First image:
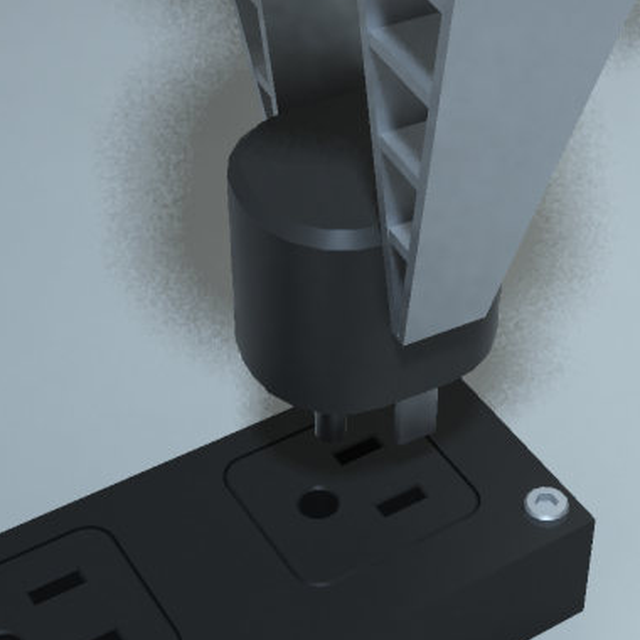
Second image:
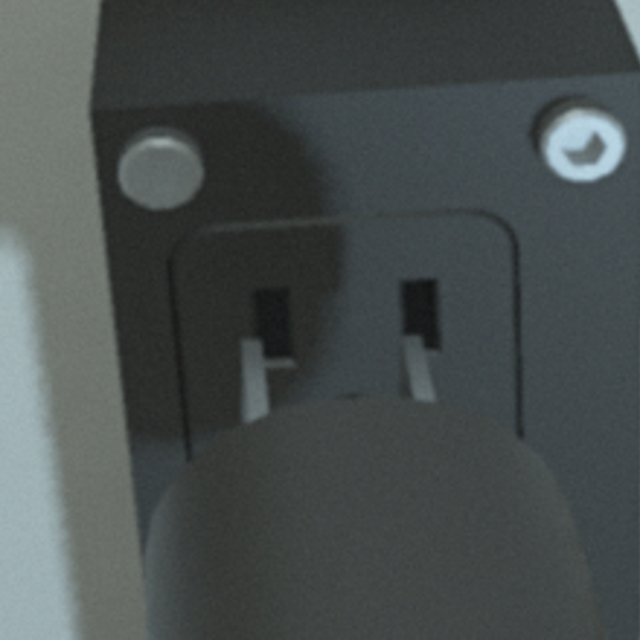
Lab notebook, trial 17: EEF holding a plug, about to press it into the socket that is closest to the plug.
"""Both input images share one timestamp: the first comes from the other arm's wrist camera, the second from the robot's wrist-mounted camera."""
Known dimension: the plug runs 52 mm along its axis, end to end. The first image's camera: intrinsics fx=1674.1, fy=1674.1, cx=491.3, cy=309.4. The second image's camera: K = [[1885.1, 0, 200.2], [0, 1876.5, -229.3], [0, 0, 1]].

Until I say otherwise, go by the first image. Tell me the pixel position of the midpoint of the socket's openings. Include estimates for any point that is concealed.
(351, 487)
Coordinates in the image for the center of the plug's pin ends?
(365, 420)
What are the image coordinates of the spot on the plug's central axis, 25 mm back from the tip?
(368, 301)
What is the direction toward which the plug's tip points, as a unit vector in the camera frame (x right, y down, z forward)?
[-0.07, 0.72, 0.69]
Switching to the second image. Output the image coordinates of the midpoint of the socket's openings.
(349, 371)
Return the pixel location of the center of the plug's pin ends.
(327, 418)
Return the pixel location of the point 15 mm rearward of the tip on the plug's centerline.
(348, 557)
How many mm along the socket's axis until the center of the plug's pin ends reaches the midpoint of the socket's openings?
10 mm
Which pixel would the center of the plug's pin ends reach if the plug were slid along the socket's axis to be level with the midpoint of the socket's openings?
(320, 335)
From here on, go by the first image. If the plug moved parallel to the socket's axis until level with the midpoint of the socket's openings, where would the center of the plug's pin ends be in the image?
(365, 467)
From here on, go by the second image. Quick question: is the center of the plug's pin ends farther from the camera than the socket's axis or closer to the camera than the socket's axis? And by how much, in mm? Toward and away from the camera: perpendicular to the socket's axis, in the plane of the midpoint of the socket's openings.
4 mm closer
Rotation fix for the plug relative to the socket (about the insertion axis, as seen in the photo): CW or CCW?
CCW
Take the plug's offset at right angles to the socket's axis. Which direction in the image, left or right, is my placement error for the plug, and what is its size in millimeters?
Left, 2 mm
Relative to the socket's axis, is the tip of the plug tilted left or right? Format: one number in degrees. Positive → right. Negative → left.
-2
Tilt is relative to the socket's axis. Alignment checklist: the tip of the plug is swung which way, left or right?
left
